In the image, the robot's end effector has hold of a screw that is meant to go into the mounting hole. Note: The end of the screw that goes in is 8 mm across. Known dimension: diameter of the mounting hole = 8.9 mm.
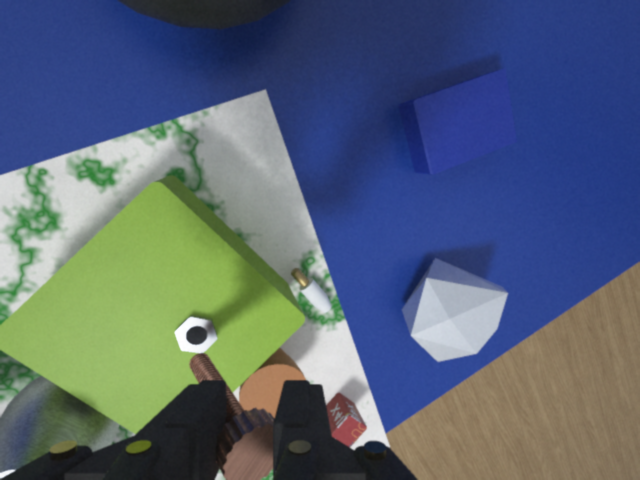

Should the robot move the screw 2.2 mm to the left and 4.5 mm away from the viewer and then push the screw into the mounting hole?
Not yet. That move goes the wrong way. Tilt the screw's back end 20.1° to the left, pivoting on its tip. Shift the screw 2.2 mm to the left and 4.5 mm toward the viewer. Then guide it straight in.

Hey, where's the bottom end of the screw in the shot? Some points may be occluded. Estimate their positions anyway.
(199, 361)

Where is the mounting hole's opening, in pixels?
(196, 335)

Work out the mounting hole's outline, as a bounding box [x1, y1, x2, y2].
[185, 325, 207, 345]

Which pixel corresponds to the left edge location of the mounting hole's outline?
(185, 335)

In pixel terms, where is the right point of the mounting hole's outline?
(207, 336)

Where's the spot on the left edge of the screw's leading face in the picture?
(189, 362)

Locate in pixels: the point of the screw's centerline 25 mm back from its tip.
(221, 398)

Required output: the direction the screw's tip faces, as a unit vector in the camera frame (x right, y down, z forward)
[-0.56, -0.24, 0.79]

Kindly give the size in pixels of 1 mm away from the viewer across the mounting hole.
2.2

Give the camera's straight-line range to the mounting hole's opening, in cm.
16.8 cm

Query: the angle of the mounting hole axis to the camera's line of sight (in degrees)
26.7

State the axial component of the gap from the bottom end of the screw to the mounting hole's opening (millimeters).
12.8

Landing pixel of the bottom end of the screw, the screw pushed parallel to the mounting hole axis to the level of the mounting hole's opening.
(200, 345)
